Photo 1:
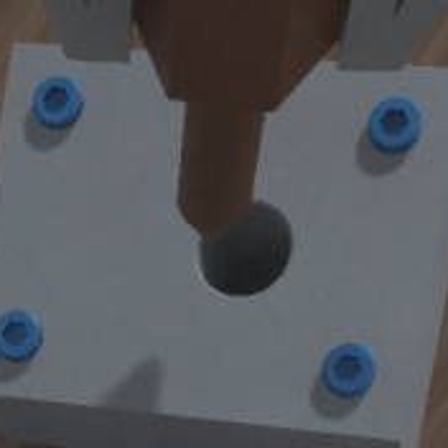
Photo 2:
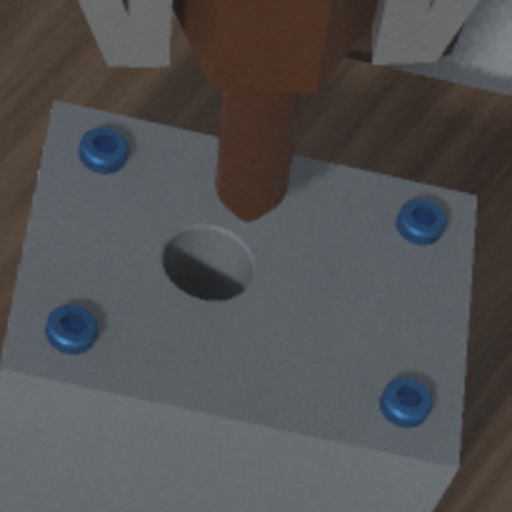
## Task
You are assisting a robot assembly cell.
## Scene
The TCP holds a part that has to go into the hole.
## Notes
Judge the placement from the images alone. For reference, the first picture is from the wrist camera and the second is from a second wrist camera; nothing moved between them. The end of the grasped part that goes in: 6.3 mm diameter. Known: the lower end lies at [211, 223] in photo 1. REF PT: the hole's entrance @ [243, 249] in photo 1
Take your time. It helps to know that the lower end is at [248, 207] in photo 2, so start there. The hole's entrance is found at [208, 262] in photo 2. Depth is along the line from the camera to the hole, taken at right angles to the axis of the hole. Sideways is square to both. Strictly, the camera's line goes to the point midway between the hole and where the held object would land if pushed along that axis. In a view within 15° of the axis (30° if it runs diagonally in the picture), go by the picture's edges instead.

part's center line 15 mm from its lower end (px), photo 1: [223, 119]
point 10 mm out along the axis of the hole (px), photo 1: [228, 211]
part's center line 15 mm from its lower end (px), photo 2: [261, 104]
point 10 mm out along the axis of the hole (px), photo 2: [236, 182]
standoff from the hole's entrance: 0.73 cm
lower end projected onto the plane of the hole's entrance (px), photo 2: [228, 264]
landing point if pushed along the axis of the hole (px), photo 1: [222, 250]
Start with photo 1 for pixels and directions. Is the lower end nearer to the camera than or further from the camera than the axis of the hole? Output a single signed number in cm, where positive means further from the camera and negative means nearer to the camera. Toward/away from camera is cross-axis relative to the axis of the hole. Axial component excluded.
0.07
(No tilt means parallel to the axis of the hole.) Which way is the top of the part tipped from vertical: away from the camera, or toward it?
away
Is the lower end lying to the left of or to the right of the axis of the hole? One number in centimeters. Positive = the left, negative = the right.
0.17
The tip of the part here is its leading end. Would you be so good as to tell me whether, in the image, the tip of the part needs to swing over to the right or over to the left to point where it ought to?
It needs to swing 15° over to the right.
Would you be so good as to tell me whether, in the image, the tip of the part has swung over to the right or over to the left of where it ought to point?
It has swung 15° over to the left.
